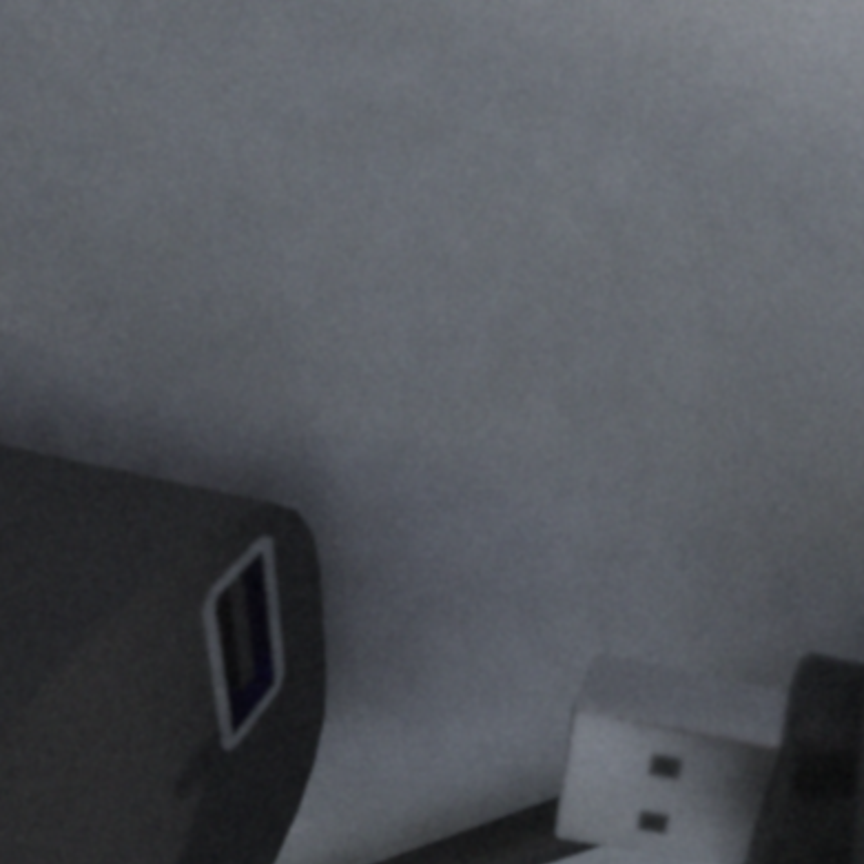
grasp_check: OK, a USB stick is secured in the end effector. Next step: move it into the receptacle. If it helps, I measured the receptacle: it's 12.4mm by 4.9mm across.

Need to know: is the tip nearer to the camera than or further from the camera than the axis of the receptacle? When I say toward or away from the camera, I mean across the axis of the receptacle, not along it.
Nearer

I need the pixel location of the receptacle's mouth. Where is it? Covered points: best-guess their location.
(246, 644)

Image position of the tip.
(574, 746)

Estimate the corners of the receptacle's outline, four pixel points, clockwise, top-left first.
(262, 547), (275, 682), (231, 738), (212, 599)

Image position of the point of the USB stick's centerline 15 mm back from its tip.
(815, 792)

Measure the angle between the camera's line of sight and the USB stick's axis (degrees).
83°

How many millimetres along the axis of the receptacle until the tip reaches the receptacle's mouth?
22 mm

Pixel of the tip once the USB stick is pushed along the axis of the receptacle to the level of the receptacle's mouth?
(183, 672)

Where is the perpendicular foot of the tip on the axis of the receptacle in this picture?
(595, 712)

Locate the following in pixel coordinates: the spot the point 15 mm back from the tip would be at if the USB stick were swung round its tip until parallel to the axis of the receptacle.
(815, 792)

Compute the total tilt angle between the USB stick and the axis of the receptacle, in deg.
0°
